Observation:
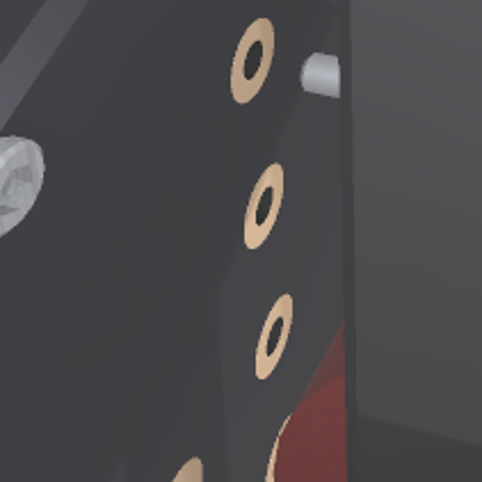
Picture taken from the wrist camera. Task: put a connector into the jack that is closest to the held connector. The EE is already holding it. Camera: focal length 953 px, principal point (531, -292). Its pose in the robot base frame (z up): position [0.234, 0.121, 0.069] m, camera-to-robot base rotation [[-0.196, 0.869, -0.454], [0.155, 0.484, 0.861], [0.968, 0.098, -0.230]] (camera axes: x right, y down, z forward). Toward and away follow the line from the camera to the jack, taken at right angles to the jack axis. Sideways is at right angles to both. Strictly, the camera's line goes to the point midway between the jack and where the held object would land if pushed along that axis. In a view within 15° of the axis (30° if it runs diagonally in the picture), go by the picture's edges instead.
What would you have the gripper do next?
It's lined up and straight, so guide it straight in.

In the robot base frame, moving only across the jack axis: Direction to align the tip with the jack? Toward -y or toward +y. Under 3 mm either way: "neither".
neither

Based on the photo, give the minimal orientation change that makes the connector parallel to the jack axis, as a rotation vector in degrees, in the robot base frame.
[0, 0, 0]

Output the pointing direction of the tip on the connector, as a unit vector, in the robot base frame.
[0.00, 0.00, -1.00]

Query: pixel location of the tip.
(306, 70)

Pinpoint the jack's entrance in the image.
(253, 60)

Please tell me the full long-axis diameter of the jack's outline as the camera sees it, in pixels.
41 px

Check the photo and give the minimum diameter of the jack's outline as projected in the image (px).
17 px

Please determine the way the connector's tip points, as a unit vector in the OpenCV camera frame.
[-0.97, -0.10, 0.23]

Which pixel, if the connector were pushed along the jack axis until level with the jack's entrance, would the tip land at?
(253, 60)

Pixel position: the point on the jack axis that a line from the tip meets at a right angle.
(306, 70)
